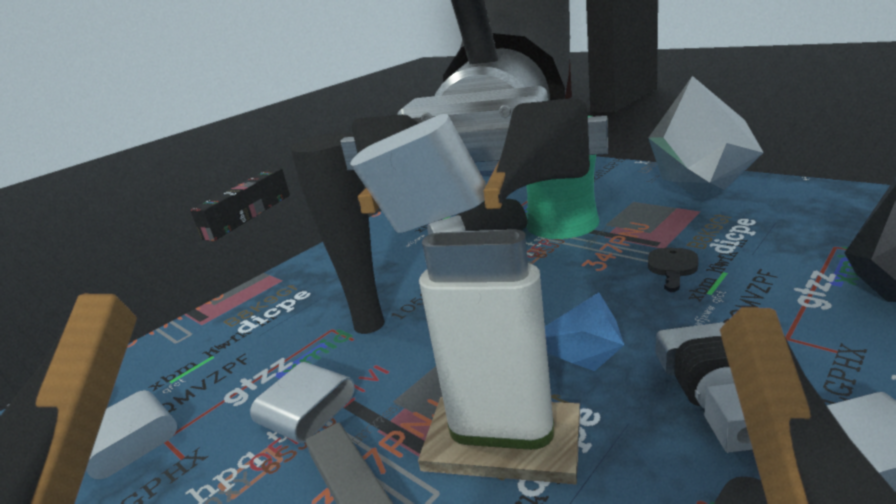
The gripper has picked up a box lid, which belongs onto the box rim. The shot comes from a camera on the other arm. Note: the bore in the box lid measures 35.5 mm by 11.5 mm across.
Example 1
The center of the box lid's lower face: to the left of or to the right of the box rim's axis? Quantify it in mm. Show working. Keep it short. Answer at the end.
Leading end at [440, 210], box rim at [472, 238]
Gap along the axis ≈ 6.1 mm
Pushed straight on, it lands at [443, 226]
Its miss has a component of 26.8 px to the left
Scale that way ≈ 2.93 px/mm
Offset = 26.8 / 2.93 = 9.1 mm
Answer: left, 9.1 mm
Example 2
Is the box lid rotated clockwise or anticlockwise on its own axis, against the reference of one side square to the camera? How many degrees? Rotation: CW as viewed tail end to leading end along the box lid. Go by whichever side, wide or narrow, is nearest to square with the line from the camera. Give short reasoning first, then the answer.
Across its leading end, its midline runs from [397, 226] to [488, 193]
Square to the camera, that would run from [395, 238] to [486, 182]
So it's rolled about 28° clockwise
Answer: clockwise, 28 degrees
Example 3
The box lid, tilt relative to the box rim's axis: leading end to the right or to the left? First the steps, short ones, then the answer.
Leading end at [440, 210]
20 mm back along its center line: [411, 163]
If it were straight, that would be at [431, 155]
The difference has a component of 20.5 px to the left
At about 3.02 px/mm, that's 20.5 / 3.02 = 6.8 mm
Its tail end leans asin(6.8 / 20) = 20° that way, so its leading end points to the right
Answer: right
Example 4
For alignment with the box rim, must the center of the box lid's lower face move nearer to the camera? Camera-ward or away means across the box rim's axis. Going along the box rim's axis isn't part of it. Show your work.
Leading end at [440, 210], box rim at [472, 238]
Gap along the axis ≈ 6.1 mm
Pushed straight on, it lands at [443, 226]
Its miss has a component of 16.1 px further from the camera
Scale that way ≈ 1.22 px/mm
Offset = 16.1 / 1.22 = 13.2 mm
Answer: yes
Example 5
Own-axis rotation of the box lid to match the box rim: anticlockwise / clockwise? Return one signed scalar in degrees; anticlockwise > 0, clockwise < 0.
1
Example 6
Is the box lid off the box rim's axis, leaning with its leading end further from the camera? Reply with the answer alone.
yes
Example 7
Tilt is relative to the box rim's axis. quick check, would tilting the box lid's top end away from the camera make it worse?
no
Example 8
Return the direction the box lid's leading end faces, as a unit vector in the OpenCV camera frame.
[0.47, 0.75, 0.47]
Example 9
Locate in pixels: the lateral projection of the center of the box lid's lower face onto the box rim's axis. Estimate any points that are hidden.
[470, 221]
